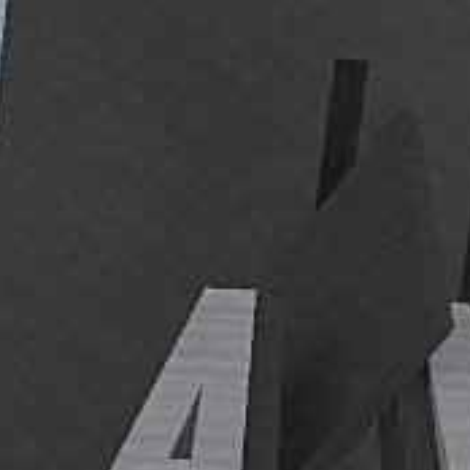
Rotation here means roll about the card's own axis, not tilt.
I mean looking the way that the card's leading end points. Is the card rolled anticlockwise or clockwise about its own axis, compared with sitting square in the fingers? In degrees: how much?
Clockwise, 31°
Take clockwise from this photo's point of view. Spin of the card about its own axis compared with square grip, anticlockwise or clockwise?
Clockwise
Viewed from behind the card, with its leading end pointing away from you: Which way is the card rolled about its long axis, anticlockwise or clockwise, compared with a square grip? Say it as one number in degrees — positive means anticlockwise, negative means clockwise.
-31
